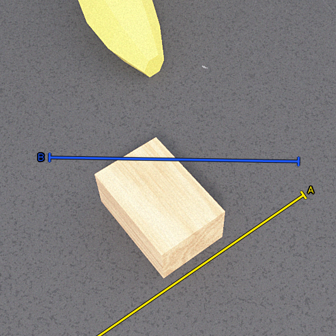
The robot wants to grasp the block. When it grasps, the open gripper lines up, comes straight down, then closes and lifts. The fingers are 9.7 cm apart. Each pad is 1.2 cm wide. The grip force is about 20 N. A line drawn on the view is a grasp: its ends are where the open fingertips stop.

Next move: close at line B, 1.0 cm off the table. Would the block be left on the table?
Yes
